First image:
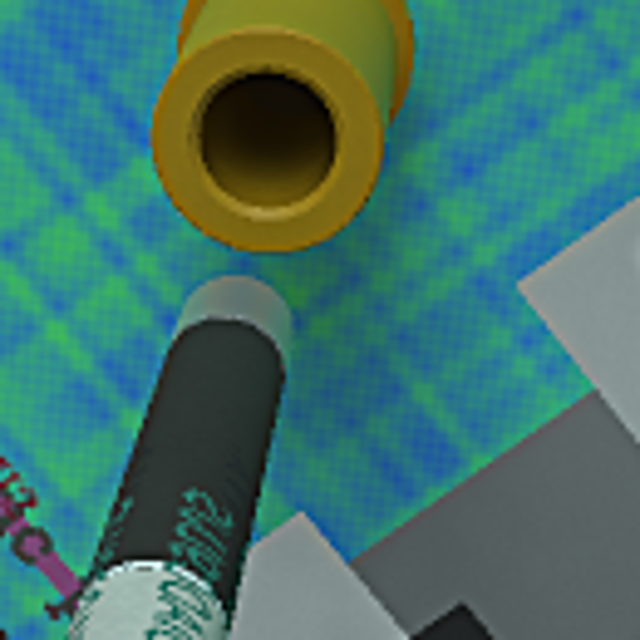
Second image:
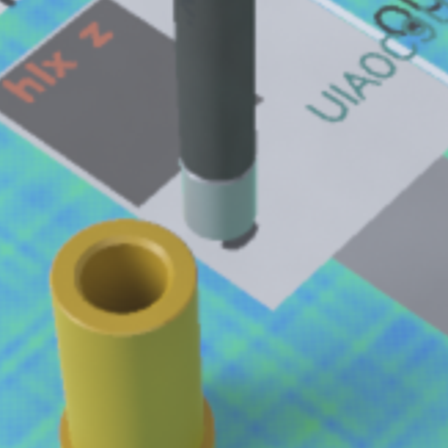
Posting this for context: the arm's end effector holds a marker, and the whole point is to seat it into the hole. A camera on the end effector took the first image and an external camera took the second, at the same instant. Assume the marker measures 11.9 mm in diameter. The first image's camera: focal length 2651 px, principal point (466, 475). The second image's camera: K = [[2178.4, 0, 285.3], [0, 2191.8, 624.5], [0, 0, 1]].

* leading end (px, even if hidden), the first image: (237, 327)
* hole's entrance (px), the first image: (267, 143)
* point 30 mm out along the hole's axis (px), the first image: (242, 219)
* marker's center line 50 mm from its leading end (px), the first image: (186, 507)
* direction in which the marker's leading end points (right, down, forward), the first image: [0.01, -0.36, 0.93]
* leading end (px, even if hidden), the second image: (219, 216)
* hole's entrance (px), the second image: (123, 274)
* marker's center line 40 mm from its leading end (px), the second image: (215, 33)
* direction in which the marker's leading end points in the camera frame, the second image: [-0.01, 0.50, 0.87]
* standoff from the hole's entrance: 13.6 mm
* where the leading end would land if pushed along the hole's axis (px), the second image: (221, 270)
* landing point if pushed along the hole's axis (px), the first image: (248, 288)

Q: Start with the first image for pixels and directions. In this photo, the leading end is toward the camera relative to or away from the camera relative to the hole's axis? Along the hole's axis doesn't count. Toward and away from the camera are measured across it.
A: away

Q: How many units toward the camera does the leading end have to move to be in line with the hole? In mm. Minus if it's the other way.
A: 16.1
